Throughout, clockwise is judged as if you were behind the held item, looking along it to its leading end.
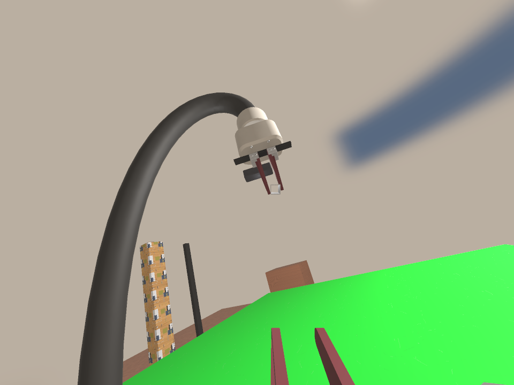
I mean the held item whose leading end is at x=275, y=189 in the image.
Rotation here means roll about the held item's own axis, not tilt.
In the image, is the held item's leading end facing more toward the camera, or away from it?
toward
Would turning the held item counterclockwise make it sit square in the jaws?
no
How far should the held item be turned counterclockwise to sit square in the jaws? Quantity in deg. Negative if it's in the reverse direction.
-17
